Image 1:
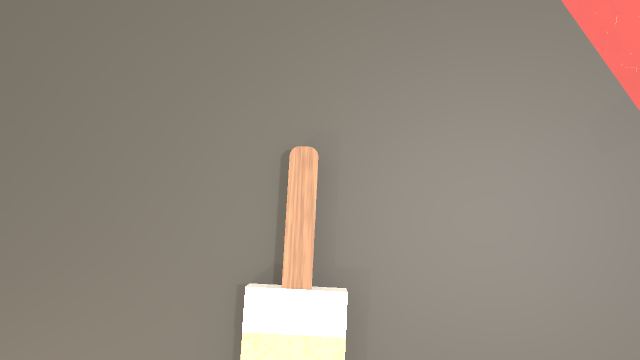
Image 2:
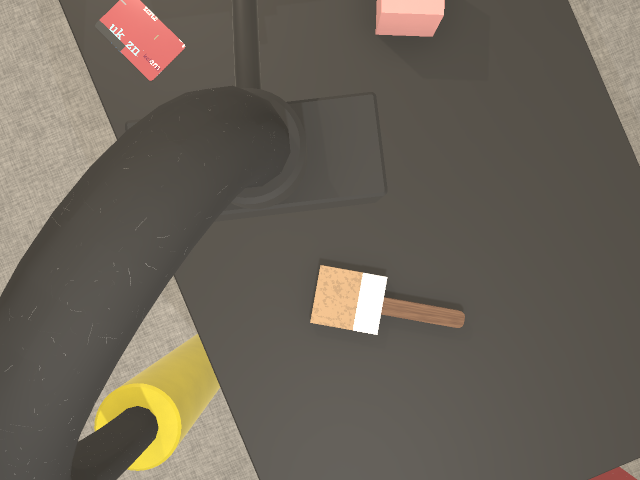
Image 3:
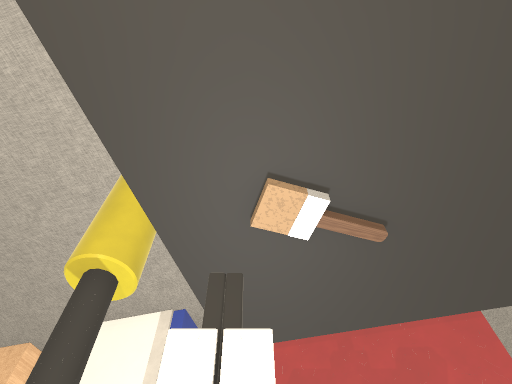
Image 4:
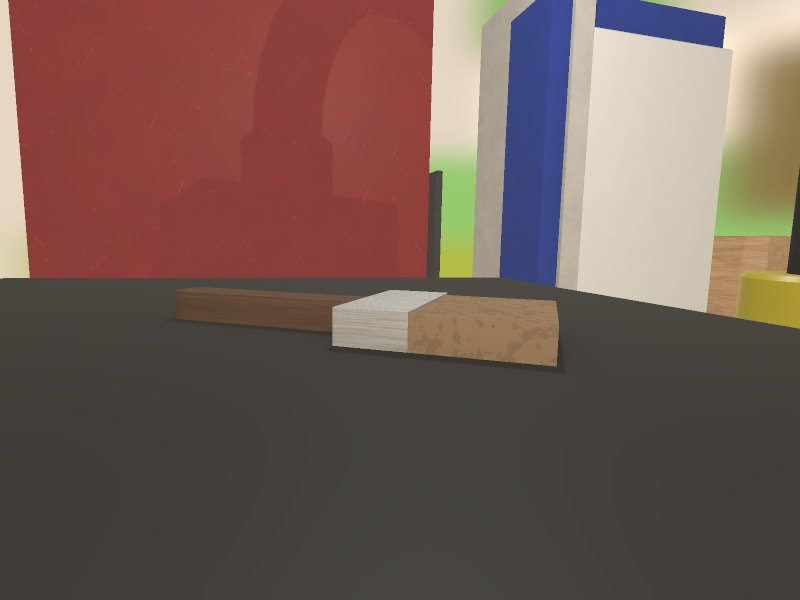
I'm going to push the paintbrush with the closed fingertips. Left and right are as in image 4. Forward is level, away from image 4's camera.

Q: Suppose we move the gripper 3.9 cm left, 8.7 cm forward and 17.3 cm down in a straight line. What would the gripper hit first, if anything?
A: Nothing
